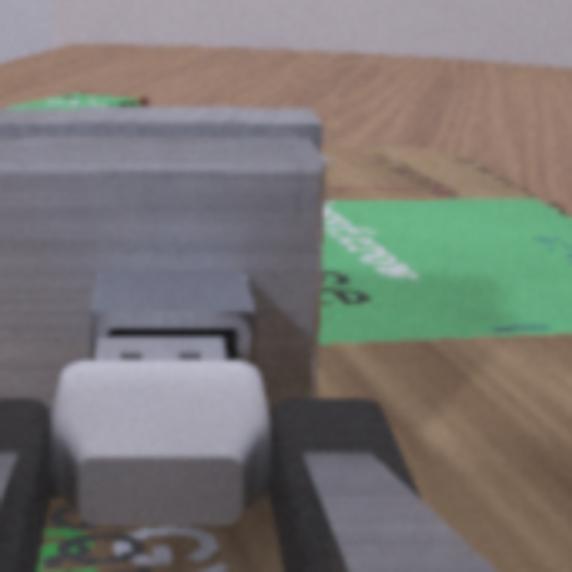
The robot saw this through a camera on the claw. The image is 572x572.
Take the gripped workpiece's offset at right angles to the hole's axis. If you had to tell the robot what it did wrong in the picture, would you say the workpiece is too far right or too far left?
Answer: I'd say it's too far left.
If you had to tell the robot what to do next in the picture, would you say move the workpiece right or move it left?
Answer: I'd say move it right.
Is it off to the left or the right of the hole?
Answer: left
